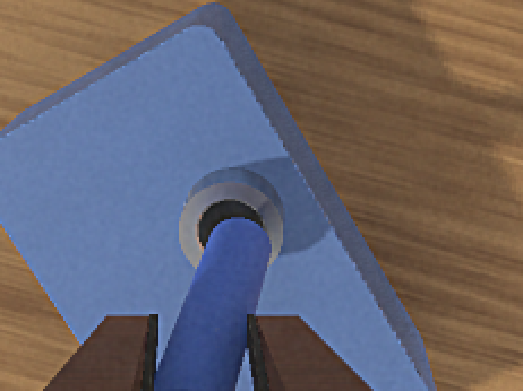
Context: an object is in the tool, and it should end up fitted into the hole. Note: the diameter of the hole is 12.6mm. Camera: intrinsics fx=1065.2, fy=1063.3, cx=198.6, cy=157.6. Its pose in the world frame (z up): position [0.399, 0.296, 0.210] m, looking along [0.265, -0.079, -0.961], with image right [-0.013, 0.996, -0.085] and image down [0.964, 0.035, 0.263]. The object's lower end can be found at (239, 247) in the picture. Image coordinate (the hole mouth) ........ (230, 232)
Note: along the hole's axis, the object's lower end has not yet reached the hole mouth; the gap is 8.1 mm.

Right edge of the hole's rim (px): (263, 237)
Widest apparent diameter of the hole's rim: 66 px
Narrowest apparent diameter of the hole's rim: 62 px
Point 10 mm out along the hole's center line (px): (227, 250)
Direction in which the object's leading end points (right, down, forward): [0.18, -0.36, 0.92]
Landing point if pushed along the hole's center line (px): (241, 232)
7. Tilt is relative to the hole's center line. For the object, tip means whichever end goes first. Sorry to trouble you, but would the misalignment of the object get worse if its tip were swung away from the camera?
No
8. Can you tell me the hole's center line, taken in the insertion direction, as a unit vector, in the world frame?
[0.00, 0.00, -1.00]
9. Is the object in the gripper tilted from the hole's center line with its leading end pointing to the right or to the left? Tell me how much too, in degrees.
Right, 4°
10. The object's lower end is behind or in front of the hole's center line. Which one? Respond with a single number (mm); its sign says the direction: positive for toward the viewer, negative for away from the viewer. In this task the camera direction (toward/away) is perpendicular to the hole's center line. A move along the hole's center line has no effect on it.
0
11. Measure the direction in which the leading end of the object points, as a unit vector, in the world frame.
[-0.11, 0.09, -0.99]
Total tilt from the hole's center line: 8°
